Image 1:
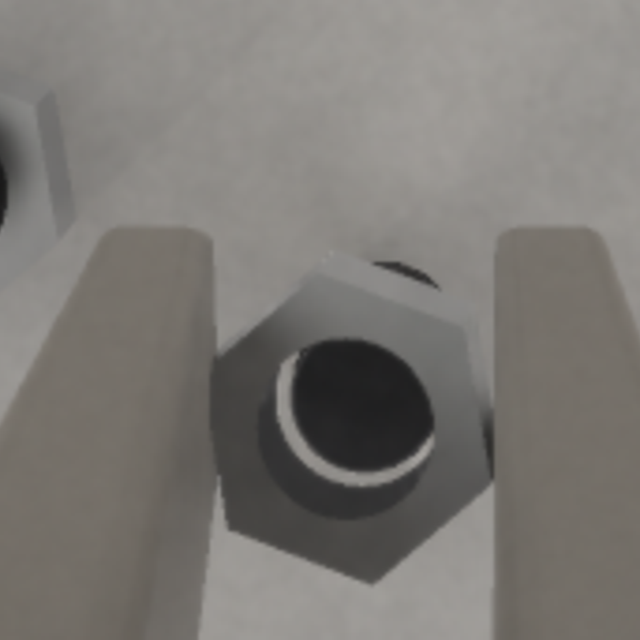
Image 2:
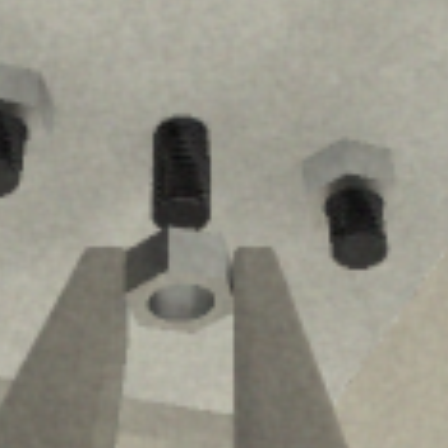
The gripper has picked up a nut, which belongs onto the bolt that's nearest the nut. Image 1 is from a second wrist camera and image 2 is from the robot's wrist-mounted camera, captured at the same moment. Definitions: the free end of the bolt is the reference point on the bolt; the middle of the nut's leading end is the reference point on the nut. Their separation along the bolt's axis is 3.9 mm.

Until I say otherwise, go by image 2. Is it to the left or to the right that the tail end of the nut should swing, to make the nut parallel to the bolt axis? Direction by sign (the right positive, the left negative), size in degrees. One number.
-2
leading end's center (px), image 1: [361, 398]
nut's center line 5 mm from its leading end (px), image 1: [346, 428]
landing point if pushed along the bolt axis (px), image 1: [368, 372]
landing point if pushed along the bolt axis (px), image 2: [179, 224]
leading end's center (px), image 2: [179, 256]
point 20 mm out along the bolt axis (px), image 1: [319, 553]
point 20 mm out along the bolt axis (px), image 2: [180, 402]

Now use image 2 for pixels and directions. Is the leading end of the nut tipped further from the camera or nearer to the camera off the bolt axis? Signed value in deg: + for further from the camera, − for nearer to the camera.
-2

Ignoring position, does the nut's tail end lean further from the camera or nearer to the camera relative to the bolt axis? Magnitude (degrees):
further, 2 degrees

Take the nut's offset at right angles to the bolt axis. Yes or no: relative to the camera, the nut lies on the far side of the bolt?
Yes

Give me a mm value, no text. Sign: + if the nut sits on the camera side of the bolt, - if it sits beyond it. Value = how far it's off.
-1.0
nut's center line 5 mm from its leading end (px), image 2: [181, 301]
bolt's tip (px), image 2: [181, 218]
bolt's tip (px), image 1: [364, 398]

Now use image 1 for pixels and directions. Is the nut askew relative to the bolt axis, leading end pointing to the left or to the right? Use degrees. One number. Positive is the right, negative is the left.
2
